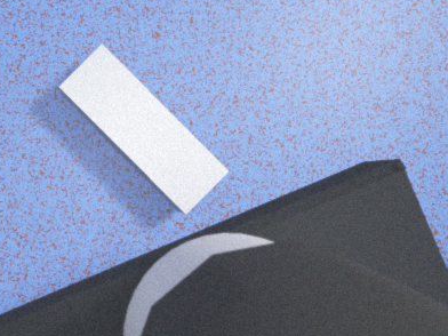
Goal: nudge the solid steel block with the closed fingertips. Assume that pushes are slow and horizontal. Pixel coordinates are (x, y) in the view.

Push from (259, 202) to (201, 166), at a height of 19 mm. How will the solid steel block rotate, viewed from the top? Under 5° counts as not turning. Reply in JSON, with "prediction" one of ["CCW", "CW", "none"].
{"prediction": "none"}
